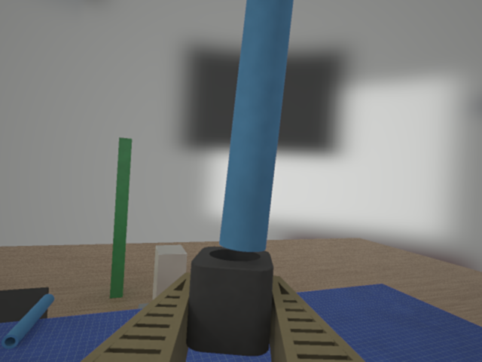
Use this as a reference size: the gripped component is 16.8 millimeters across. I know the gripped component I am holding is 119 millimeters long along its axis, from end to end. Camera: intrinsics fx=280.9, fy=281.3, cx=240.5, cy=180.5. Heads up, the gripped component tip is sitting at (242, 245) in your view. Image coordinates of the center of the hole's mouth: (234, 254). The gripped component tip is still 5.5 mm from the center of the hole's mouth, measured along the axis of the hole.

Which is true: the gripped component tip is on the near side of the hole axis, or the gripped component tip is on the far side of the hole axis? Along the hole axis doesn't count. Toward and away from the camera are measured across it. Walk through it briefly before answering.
Tip at (242, 245), hole at (234, 254)
Gap along the axis ≈ 5.5 mm
Pushed straight in, it lands at (241, 261)
Its miss has a component of 6.1 px to the near side
Scale that way ≈ 0.65 px/mm
Offset = 6.1 / 0.65 = 9.4 mm
Final answer: Near side

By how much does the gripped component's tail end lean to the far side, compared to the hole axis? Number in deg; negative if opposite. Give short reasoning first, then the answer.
If it were straight, the gripped component would be seen about 79° from end-on
It's seen about 78° from end-on
Its tail end leans 79 - 78 = 1° to the near side, so its tip points to the far side
Final answer: -1

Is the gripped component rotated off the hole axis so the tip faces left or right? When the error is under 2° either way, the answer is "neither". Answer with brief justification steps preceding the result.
Tip at (242, 245)
50 mm back along its center line: (258, 105)
If it were straight, that would be at (250, 106)
The difference has a component of 7.3 px right
At about 2.79 px/mm, that's 7.3 / 2.79 = 2.6 mm
Its tail end leans asin(2.6 / 50) = 3° that way, so its tip points left
Final answer: Left

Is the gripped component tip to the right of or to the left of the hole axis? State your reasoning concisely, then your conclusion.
Tip at (242, 245), hole at (234, 254)
Gap along the axis ≈ 5.5 mm
Pushed straight in, it lands at (241, 261)
Its miss has a component of 7.0 px right
Scale that way ≈ 2.7 px/mm
Offset = 7.0 / 2.7 = 2.6 mm
Final answer: Right

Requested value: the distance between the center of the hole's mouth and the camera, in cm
11.3 cm

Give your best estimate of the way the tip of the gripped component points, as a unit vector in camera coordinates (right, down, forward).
[-0.11, 0.99, -0.01]
